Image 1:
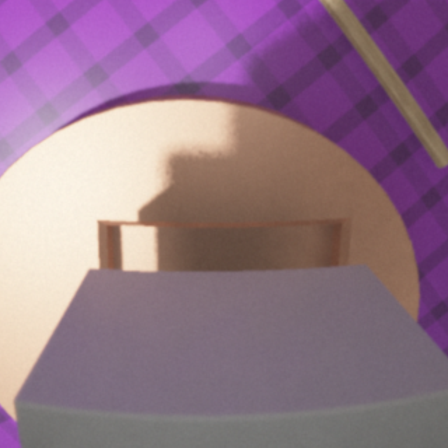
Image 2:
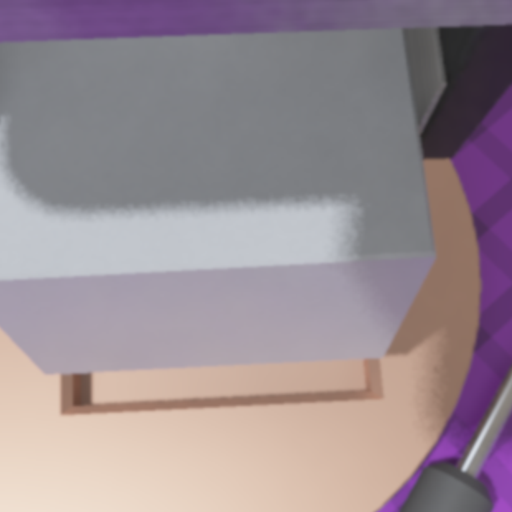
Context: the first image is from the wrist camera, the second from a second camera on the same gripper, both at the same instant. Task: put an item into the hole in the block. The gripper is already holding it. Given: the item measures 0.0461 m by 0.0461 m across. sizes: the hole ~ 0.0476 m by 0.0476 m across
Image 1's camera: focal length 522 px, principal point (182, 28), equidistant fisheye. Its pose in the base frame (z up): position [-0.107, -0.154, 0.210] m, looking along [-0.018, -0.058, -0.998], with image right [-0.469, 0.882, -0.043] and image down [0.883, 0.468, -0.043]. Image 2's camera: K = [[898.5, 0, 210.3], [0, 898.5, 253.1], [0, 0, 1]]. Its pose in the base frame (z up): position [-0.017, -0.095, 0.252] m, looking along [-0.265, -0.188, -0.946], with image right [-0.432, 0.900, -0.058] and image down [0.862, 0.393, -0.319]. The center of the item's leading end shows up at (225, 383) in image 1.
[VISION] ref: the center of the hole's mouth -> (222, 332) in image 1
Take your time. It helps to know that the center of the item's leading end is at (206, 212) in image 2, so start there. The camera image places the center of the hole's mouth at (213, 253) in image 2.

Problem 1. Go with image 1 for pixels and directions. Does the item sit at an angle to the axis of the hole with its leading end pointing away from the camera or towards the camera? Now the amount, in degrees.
away, 2.1 degrees
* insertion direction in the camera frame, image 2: [0.06, 0.32, 0.95]
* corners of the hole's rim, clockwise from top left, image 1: (105, 227), (343, 225), (323, 410), (114, 411)

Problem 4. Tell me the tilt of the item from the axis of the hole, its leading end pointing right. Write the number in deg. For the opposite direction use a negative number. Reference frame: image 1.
-0.8

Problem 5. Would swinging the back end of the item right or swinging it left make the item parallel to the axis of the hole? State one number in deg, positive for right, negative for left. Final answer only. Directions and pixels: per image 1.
-0.8
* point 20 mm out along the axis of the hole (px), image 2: (206, 209)
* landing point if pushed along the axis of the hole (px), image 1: (222, 332)
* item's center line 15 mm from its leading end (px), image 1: (229, 434)
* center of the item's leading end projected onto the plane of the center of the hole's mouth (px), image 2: (213, 254)
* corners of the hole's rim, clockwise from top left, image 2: (72, 133), (345, 115), (372, 389), (70, 404)
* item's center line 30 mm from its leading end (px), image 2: (192, 108)
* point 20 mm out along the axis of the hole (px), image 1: (226, 387)

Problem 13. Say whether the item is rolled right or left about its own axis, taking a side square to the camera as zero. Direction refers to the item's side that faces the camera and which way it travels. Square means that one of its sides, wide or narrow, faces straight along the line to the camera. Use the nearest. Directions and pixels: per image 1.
right

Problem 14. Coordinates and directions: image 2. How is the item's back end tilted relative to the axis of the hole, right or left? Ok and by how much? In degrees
right, 0.9 degrees
